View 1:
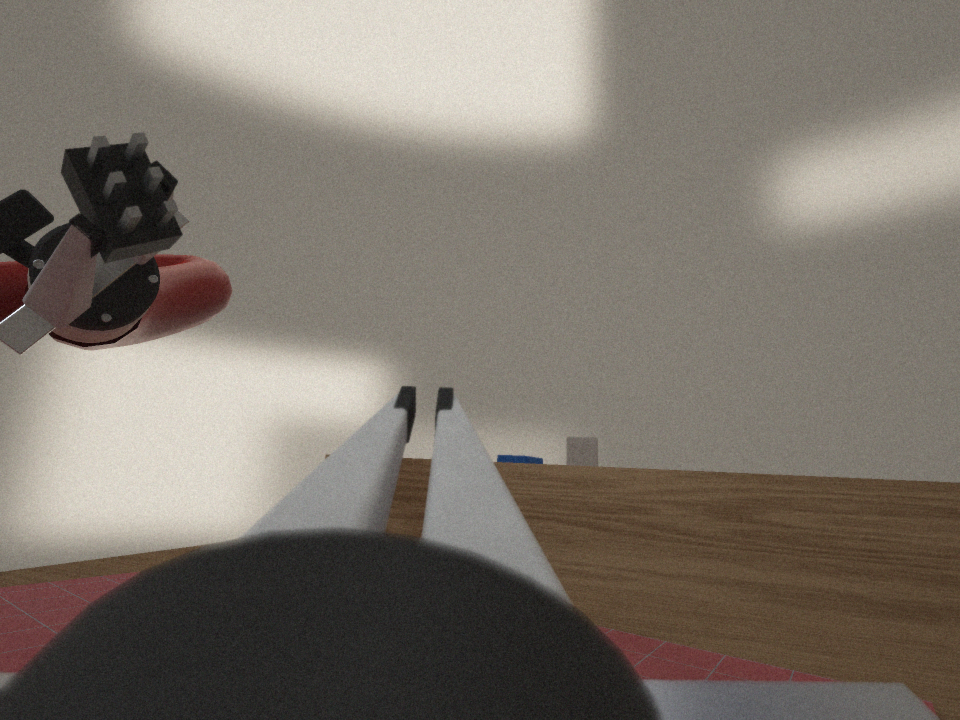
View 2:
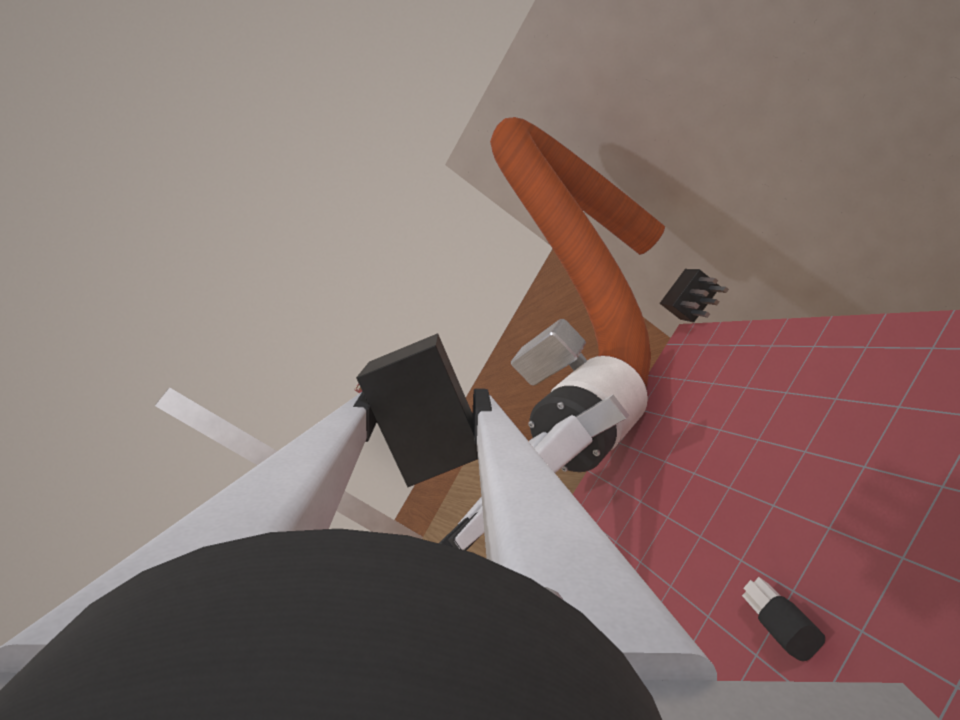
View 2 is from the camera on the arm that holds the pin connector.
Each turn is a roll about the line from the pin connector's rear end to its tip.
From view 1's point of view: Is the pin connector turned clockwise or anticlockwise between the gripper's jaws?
Clockwise
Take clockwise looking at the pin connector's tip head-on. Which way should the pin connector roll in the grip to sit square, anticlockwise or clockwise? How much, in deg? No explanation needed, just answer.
Anticlockwise, 25°
